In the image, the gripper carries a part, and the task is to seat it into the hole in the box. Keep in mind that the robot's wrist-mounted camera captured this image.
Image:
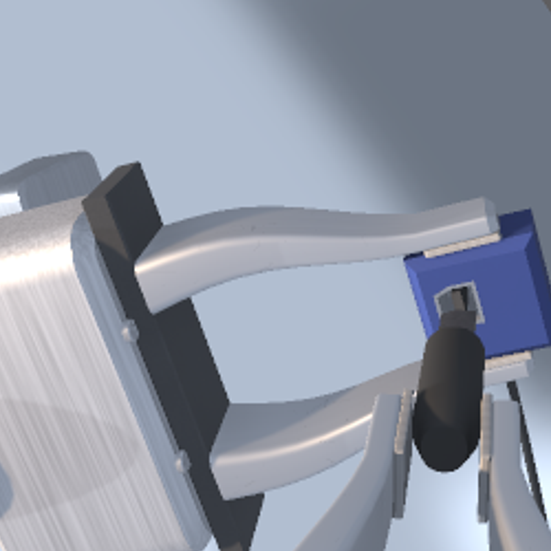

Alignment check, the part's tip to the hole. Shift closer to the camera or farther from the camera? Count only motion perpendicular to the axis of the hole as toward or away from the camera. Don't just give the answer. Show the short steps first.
Leading end at (458, 326), hole at (458, 306)
Gap along the axis ≈ 13.0 mm
Pushed straight in, it lands at (460, 296)
Its miss has a component of 9.5 px closer to the camera
Scale that way ≈ 4.05 px/mm
Offset = 9.5 / 4.05 = 2.3 mm
=> farther

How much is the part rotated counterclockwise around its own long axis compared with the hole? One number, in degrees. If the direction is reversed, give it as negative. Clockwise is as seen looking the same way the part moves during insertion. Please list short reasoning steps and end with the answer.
Across its leading end, its midline runs from (440, 325) to (475, 327)
Matched to the hole, that would run from (441, 330) to (475, 323)
So it's rolled about 17° clockwise
=> -17
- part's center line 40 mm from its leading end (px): (444, 445)
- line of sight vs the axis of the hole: 29 degrees
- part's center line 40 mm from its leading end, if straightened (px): (446, 448)
